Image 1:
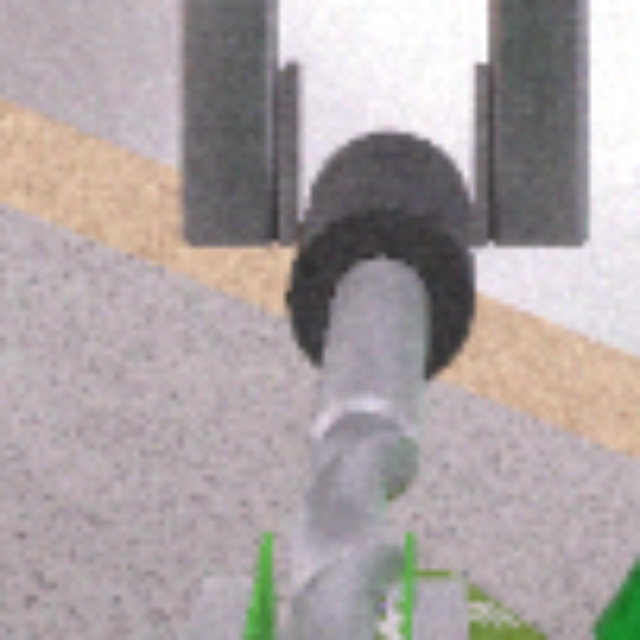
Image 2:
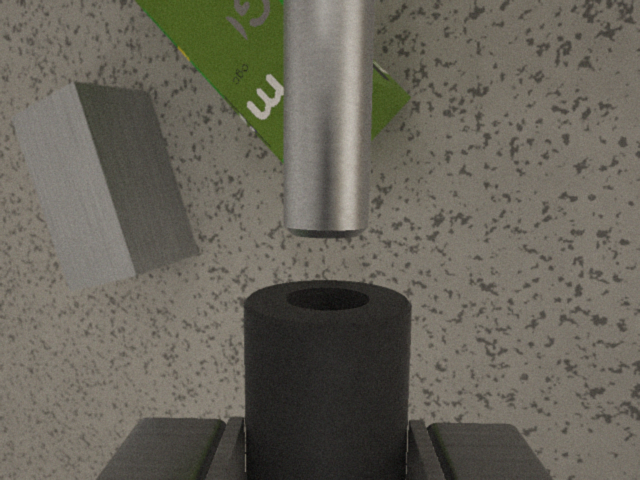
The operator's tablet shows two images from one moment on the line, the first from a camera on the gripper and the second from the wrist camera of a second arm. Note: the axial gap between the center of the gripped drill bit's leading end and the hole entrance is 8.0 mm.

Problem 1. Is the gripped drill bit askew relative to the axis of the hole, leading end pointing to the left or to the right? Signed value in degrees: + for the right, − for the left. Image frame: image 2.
-0.3
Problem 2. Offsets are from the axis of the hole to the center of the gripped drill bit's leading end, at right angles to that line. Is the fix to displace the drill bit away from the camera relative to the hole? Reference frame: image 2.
Yes
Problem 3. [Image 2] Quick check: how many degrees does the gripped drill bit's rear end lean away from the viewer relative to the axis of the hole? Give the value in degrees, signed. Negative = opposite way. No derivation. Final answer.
0.2
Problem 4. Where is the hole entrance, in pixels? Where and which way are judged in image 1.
(380, 301)
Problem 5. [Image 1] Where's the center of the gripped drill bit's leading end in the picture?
(381, 301)
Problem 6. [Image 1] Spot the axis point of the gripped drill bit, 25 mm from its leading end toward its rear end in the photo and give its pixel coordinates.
(373, 372)
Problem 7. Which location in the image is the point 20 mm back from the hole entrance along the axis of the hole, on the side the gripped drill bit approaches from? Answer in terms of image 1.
(375, 354)
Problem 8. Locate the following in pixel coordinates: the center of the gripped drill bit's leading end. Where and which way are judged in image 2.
(325, 234)
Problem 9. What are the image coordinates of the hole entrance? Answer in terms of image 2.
(327, 297)
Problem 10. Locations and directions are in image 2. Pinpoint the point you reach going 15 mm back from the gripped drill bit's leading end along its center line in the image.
(327, 96)
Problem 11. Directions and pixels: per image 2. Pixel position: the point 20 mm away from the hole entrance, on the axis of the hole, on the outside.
(329, 127)
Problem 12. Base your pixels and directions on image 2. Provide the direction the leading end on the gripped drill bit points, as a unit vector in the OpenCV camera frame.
[-0.01, 0.99, 0.13]
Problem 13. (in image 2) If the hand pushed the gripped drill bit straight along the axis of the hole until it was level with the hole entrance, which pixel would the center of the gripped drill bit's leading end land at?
(325, 302)
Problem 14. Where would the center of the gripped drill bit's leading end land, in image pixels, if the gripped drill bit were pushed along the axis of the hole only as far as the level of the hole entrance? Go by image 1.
(383, 282)
